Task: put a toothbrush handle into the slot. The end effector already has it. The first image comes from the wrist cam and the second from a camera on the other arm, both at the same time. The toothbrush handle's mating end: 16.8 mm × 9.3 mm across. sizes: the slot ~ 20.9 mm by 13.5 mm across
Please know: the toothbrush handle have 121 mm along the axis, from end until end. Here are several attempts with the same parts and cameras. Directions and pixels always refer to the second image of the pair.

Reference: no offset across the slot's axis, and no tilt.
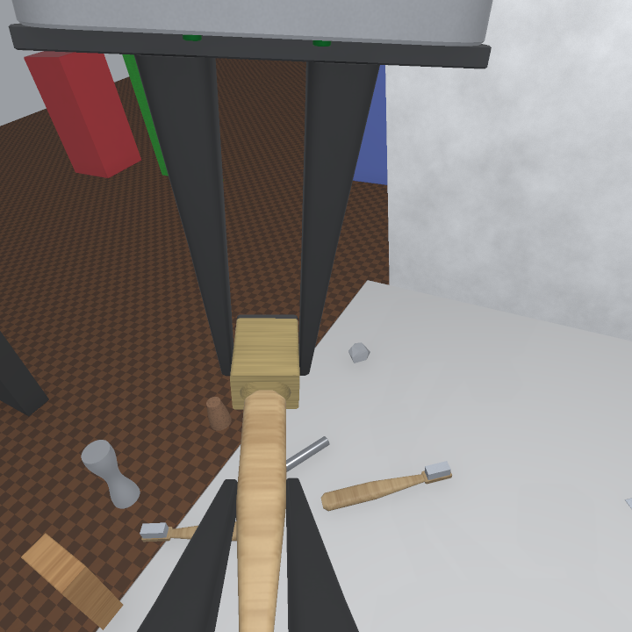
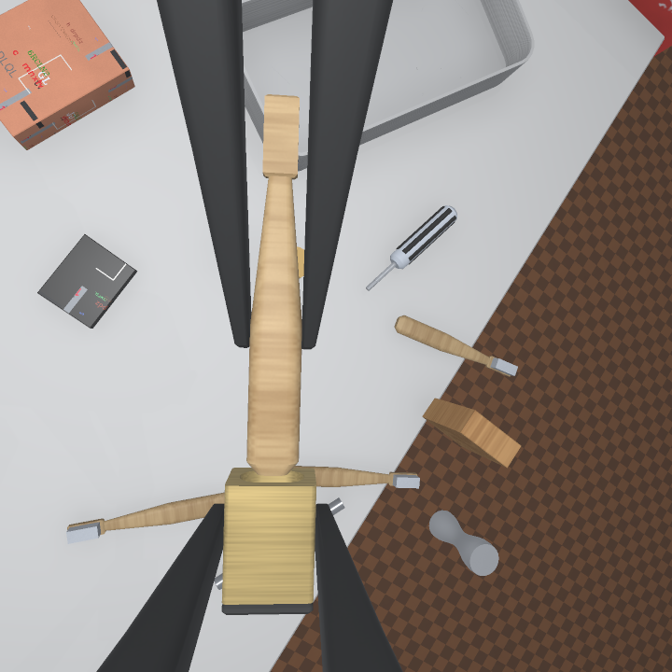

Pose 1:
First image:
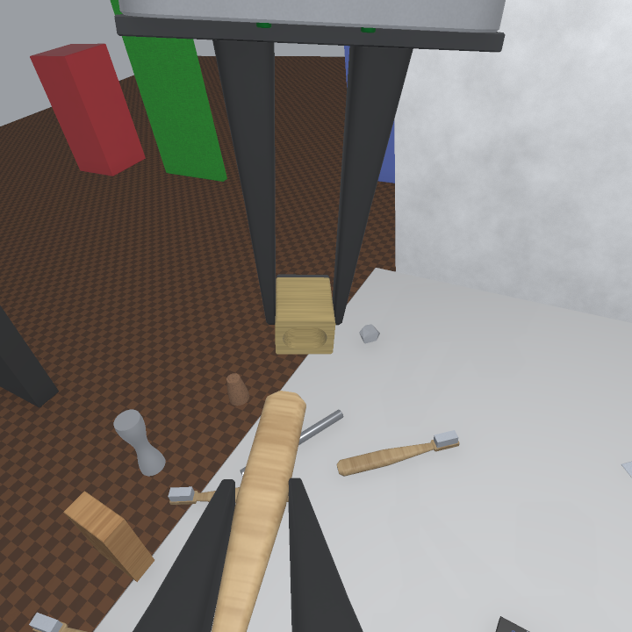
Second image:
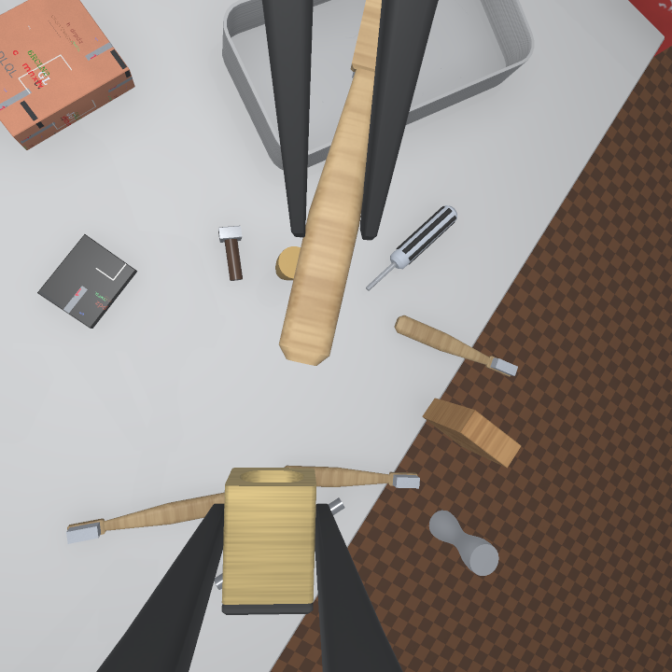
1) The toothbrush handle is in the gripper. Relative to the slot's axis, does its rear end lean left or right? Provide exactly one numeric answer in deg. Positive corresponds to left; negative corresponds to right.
-11.2
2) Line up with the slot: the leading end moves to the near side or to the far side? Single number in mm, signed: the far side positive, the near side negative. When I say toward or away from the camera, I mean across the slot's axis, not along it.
+1.5
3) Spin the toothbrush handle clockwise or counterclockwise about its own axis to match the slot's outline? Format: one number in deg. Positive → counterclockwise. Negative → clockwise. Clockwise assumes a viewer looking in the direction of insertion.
0.0
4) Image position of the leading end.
(301, 362)
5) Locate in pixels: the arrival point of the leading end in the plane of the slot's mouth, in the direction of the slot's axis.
(298, 477)
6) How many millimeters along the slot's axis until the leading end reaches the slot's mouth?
37.1 mm

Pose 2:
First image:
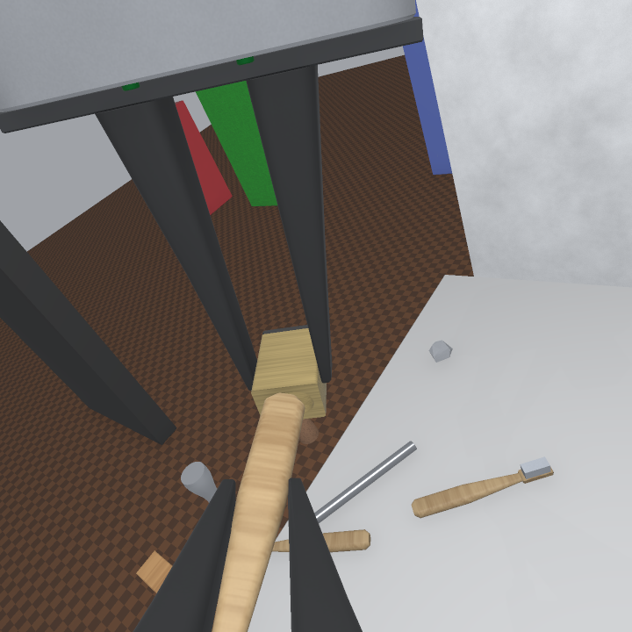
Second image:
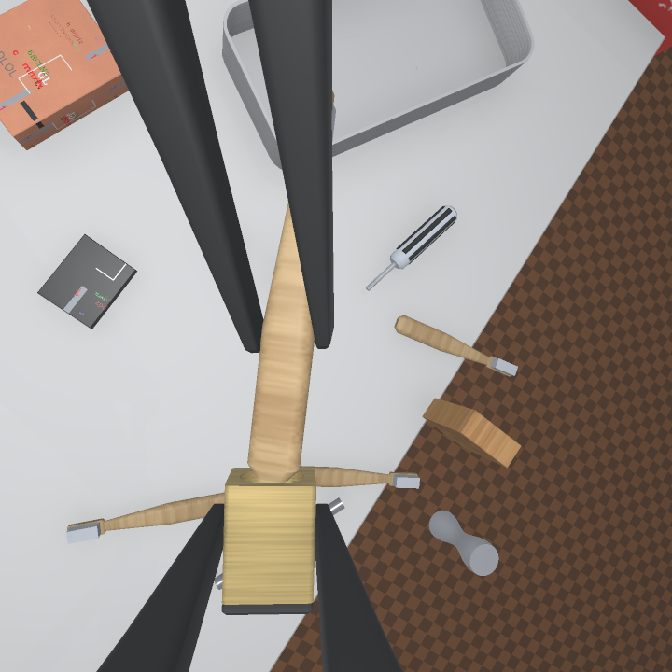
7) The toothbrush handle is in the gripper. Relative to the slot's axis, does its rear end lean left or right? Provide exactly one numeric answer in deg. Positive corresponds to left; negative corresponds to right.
-4.8
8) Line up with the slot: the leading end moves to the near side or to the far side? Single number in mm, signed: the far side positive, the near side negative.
+4.1
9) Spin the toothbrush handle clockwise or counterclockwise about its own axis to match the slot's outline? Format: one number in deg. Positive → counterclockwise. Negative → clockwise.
+14.2
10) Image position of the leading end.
(272, 478)
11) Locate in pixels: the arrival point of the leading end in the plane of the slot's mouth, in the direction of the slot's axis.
(272, 480)
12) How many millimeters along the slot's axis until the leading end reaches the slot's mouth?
0.6 mm

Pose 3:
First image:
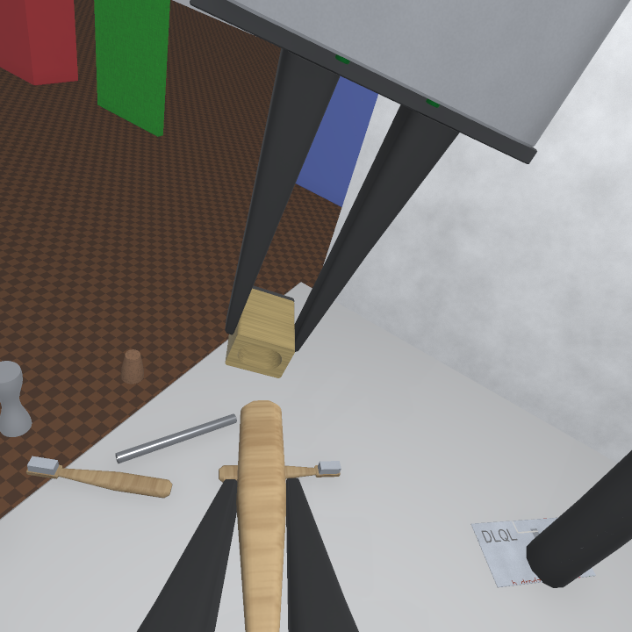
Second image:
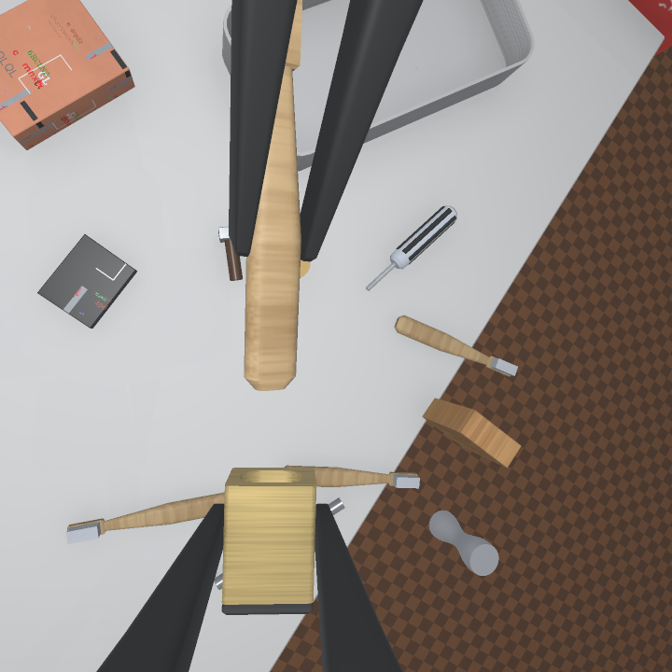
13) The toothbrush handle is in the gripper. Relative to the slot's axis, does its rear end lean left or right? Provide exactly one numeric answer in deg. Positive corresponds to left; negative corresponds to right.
-0.2
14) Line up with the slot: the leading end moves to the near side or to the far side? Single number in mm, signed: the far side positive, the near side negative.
+1.1
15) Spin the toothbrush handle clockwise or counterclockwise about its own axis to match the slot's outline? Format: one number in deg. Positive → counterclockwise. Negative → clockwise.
-20.9
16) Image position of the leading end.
(269, 388)
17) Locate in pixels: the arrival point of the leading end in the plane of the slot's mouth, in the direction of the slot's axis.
(267, 477)
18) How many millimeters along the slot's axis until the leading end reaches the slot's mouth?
28.7 mm
